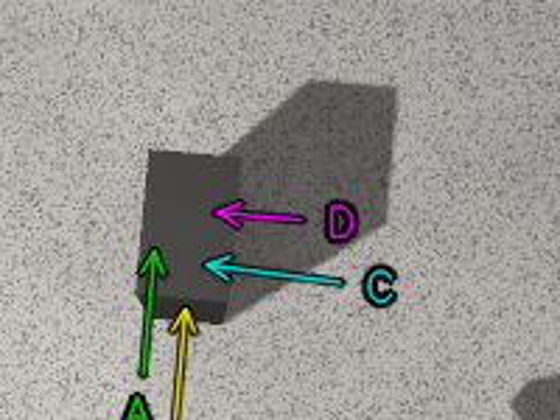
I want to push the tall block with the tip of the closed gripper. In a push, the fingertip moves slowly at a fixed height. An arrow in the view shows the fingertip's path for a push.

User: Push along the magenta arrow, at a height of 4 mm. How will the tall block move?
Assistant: It slides, and turns counterclockwise by about 20° (seen from above).

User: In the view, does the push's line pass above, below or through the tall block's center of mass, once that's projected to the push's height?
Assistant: Above it

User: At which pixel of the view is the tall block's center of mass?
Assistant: [190, 248]

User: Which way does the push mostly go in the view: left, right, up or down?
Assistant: left

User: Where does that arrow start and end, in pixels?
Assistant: From [302, 220] to [217, 212]
